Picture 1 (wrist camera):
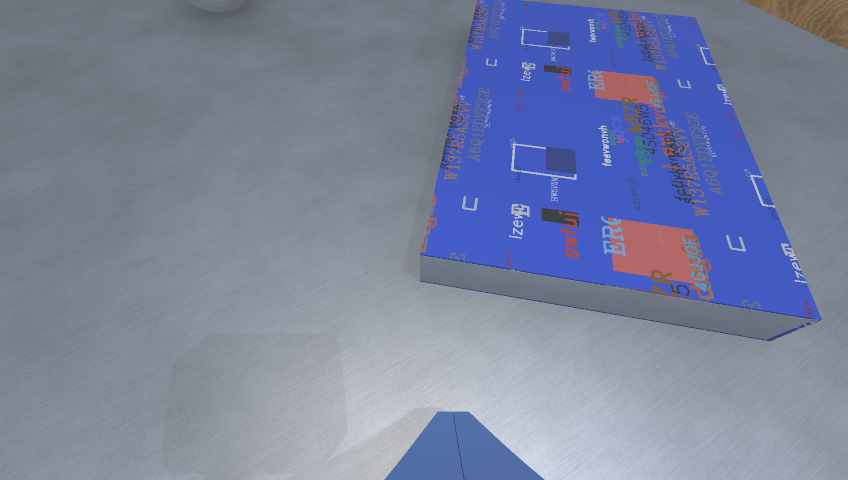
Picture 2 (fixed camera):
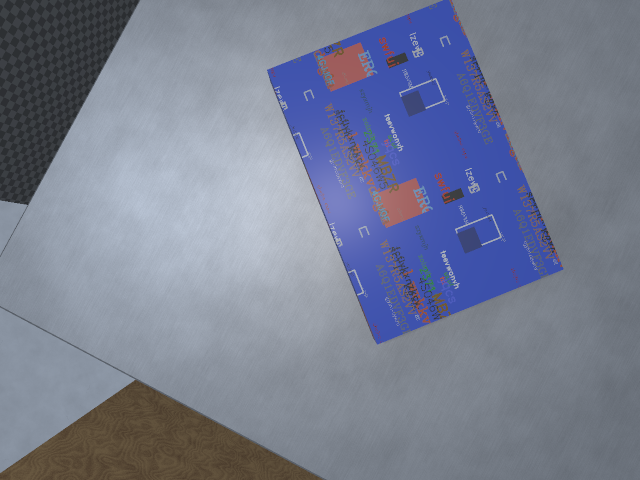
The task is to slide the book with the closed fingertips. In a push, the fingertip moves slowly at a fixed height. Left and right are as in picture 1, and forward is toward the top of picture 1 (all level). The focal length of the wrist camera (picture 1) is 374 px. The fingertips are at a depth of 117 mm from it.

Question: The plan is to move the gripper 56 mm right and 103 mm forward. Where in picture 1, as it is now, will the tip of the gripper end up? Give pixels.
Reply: (562, 182)

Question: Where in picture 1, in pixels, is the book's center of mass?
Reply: (585, 122)

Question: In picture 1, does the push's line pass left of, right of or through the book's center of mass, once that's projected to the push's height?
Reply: Through it

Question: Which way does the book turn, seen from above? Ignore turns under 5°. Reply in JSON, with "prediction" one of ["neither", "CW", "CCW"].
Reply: {"prediction": "neither"}
